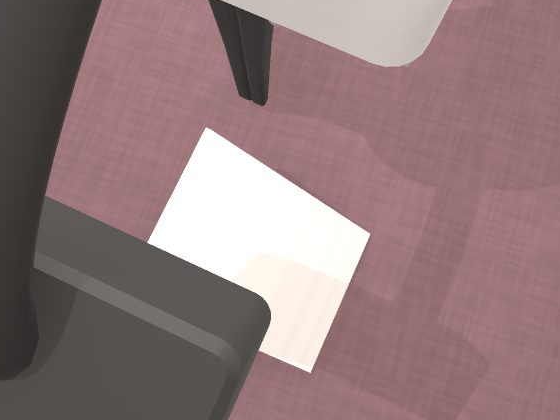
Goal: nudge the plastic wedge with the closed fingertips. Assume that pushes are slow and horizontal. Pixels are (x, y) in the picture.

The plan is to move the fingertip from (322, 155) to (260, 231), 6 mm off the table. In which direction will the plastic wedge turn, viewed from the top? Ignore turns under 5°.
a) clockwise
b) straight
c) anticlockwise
b
